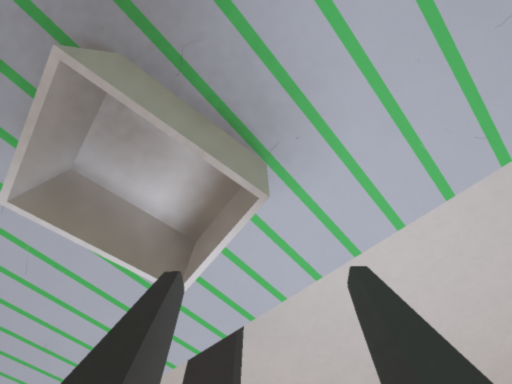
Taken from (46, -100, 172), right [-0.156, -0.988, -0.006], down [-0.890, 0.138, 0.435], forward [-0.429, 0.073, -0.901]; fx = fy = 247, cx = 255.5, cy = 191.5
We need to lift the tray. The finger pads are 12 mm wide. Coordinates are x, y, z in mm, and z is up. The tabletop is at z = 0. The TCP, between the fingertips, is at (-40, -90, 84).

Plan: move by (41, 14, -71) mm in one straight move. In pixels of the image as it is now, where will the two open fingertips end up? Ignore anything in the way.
(173, 156) and (291, 152)

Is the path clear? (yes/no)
yes
